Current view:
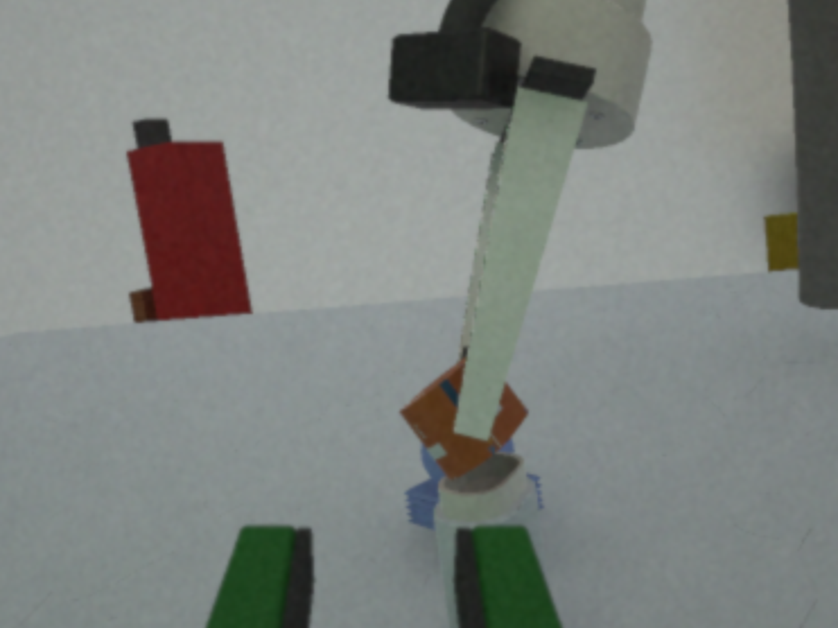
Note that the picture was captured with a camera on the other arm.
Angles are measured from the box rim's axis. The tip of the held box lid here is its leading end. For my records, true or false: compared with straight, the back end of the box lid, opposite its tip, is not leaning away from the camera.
False
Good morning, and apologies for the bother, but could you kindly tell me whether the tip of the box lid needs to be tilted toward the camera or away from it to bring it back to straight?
Away
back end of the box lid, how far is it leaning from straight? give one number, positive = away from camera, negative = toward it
+9.8°
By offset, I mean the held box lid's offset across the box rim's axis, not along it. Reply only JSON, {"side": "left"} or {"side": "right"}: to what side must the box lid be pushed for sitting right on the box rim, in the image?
{"side": "left"}
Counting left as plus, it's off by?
-4.5 mm
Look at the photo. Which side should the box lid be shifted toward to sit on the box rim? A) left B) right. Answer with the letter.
A
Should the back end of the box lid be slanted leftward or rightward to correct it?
It should be slanted rightward.
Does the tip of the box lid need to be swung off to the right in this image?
No.
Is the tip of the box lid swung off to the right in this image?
Yes.
